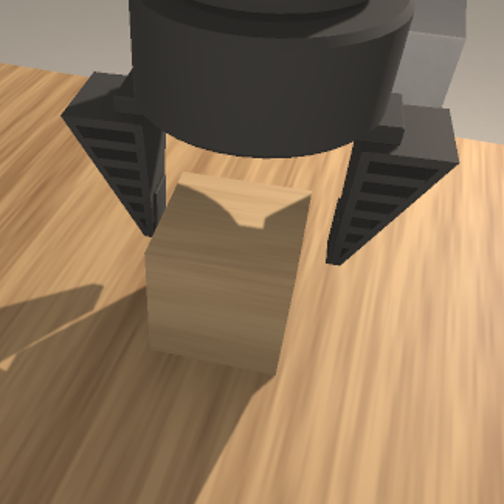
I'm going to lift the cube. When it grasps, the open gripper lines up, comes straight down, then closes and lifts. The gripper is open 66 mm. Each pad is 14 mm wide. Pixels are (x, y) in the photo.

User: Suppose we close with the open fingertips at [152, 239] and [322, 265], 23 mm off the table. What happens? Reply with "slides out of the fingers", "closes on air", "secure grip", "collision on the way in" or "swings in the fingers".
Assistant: secure grip
